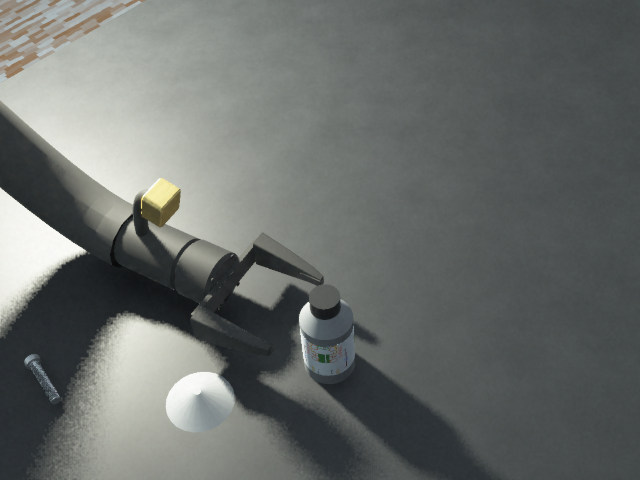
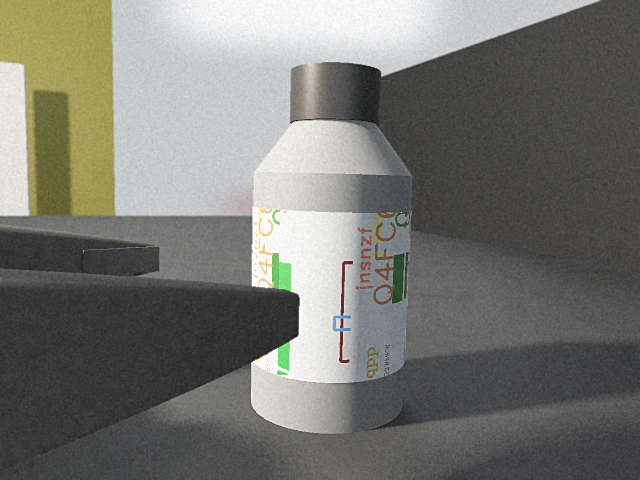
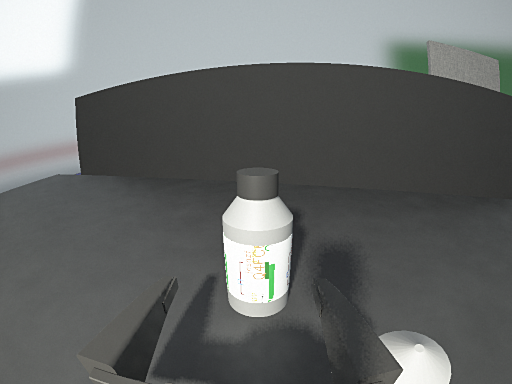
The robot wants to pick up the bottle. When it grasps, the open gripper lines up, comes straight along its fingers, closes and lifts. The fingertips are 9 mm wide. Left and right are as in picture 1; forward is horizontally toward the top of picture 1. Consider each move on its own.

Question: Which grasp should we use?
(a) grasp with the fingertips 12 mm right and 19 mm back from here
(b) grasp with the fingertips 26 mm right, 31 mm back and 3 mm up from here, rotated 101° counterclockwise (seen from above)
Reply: (b)
